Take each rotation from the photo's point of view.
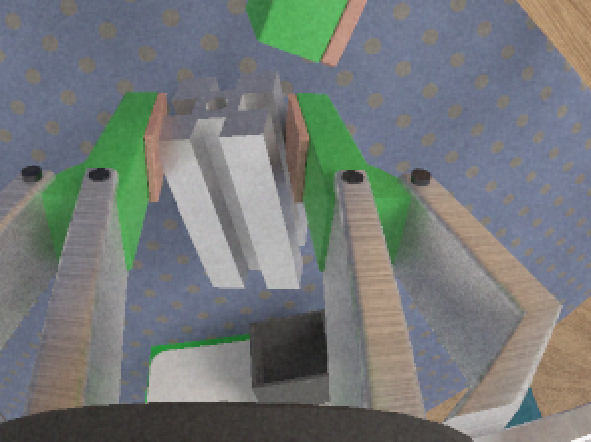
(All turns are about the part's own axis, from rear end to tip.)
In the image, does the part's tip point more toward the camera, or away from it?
away

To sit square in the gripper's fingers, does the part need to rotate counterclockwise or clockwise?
counterclockwise
